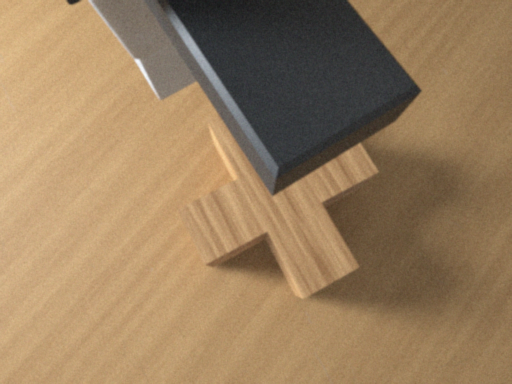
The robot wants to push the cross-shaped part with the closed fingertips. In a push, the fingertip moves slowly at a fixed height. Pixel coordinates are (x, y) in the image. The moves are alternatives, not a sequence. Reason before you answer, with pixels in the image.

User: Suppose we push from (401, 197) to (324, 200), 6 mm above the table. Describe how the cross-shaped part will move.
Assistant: Center of mass: (277, 197)
The line of the push goes through the center of mass.
The fingertip meets that side 64° from head-on, so it slides along it, and the force ends up right of the center of mass.
That turns it counterclockwise.
Answer: It slides, and turns counterclockwise by about 15° (seen from above).

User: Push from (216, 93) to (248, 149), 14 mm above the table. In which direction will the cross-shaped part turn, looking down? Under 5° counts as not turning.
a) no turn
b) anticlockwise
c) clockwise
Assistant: Center of mass: (277, 197)
Looking along the push, its line passes 1 mm right of the center of mass.
That leaves almost no lever to turn it.
Answer: a
